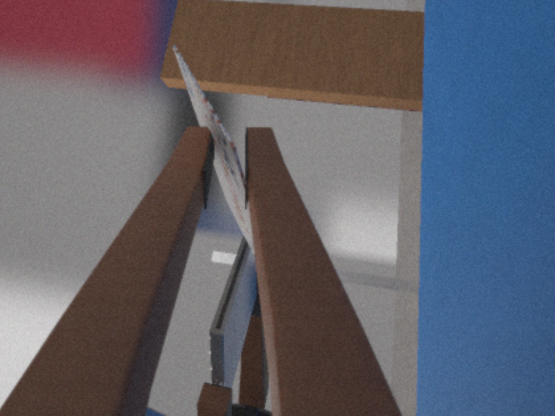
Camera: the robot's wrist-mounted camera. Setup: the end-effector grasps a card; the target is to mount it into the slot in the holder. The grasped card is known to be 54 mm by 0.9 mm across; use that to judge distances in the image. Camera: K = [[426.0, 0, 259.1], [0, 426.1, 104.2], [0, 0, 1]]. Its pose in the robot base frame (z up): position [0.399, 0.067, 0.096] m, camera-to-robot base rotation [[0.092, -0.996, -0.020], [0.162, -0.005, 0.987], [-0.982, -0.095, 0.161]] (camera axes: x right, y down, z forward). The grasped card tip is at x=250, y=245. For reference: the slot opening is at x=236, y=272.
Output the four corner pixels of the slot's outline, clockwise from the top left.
x=249, y=229, x=252, y=230, x=220, y=328, x=215, y=327
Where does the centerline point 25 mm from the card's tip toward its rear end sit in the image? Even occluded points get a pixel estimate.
x=238, y=210
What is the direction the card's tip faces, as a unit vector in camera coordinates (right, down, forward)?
[0.16, 0.74, 0.66]
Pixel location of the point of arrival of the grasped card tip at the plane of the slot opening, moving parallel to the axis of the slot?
x=249, y=264
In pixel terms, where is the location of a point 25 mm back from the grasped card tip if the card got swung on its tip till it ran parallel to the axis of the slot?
x=250, y=195
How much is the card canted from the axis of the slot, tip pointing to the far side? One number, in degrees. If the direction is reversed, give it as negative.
17.4
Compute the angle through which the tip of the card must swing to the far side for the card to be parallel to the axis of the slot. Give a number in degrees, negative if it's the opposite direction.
-17.4
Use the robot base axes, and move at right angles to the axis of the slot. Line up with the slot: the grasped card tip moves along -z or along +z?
+z
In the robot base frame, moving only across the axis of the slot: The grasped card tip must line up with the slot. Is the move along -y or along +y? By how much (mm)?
-y, 4.7 mm
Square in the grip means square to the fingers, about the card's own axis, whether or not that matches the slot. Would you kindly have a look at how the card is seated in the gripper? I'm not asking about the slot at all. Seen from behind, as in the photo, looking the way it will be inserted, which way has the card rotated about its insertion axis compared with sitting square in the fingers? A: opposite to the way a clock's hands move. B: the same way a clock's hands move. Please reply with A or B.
A
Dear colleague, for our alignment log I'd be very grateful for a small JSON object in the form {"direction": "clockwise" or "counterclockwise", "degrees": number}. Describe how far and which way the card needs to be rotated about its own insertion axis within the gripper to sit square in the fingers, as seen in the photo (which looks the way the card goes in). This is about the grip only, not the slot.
{"direction": "clockwise", "degrees": 23.8}
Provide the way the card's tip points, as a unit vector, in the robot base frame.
[-0.73, 0.67, -0.12]
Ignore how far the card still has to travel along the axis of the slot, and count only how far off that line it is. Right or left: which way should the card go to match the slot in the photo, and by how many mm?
Left, 5.5 mm
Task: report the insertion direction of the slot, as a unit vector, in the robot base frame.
[-0.92, 0.39, 0.00]
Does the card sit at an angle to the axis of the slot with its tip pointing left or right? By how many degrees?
right, 10.5°
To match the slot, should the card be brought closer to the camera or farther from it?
Closer
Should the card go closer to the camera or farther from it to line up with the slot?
Closer
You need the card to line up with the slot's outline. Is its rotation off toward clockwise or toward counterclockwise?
It's off toward counterclockwise.
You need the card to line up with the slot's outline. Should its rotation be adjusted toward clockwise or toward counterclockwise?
It should be adjusted toward clockwise.
